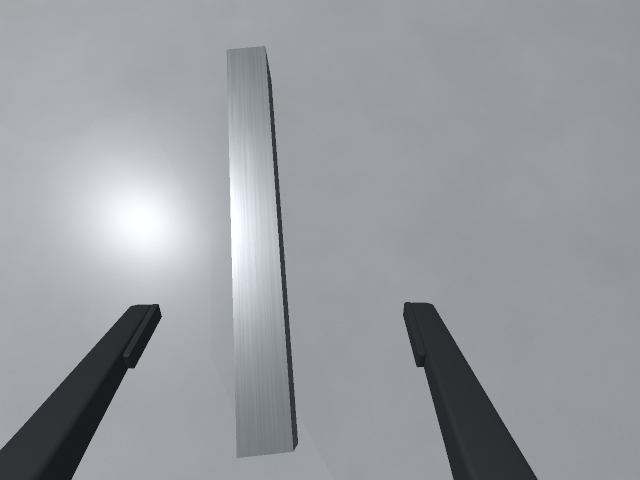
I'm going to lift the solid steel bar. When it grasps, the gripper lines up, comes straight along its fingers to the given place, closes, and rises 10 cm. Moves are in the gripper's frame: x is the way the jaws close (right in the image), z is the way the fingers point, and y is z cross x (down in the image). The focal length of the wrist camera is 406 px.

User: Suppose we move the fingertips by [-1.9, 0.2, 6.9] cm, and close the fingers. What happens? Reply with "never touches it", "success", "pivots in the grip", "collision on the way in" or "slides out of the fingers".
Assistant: success
